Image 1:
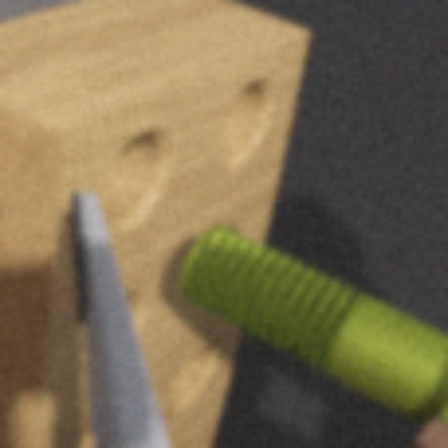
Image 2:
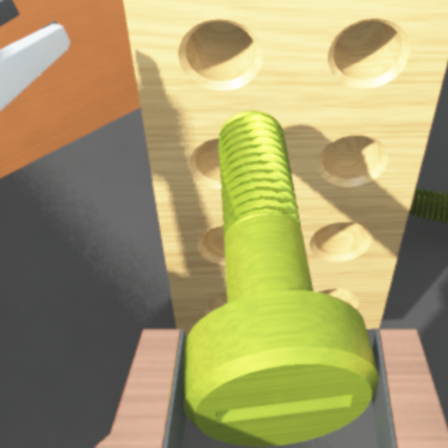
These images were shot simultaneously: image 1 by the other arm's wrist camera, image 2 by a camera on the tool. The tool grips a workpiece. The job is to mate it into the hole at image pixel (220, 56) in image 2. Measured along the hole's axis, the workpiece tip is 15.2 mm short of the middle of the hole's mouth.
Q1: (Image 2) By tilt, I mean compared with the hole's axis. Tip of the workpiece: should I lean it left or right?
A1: Right.
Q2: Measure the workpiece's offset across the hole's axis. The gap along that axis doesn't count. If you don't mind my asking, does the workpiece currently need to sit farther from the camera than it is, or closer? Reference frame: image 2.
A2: closer
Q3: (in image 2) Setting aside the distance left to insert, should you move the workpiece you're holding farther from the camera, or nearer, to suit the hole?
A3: Nearer
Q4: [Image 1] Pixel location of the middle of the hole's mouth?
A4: x=137, y=180
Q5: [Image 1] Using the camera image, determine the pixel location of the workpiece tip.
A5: x=201, y=261
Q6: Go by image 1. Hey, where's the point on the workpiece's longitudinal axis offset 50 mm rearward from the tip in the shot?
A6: x=392, y=358
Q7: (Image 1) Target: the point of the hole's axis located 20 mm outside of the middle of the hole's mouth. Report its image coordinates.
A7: x=209, y=218
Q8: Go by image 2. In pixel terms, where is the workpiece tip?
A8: x=250, y=134
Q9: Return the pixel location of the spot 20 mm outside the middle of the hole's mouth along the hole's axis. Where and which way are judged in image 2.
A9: x=219, y=96
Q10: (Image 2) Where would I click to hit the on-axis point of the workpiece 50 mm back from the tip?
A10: x=268, y=275
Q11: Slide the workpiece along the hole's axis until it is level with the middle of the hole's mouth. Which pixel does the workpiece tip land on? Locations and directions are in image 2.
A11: x=250, y=103
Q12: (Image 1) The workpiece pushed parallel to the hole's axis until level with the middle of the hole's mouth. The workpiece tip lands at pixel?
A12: x=151, y=233
